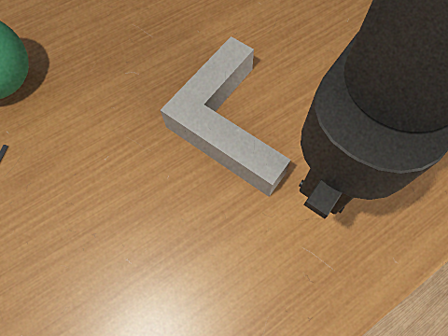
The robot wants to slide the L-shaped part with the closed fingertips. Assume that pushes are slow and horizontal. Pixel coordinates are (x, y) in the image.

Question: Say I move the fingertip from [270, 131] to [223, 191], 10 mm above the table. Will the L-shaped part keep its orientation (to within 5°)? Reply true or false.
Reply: false
